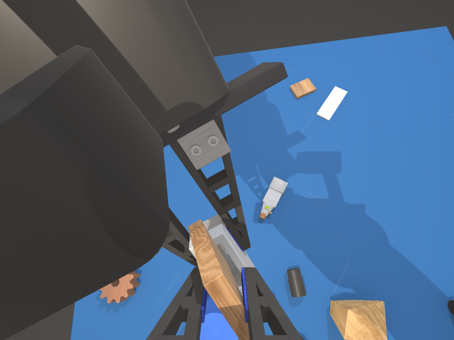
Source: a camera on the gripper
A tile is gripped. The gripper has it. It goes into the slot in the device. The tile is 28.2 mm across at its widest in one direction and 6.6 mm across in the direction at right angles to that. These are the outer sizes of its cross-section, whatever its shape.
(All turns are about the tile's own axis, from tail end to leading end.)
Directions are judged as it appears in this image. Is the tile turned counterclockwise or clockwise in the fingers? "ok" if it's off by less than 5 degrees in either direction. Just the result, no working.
counterclockwise
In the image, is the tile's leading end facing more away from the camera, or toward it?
away
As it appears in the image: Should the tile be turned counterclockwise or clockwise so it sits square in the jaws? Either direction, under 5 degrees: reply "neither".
clockwise
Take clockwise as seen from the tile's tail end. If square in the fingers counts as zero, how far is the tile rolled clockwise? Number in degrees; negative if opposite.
-27
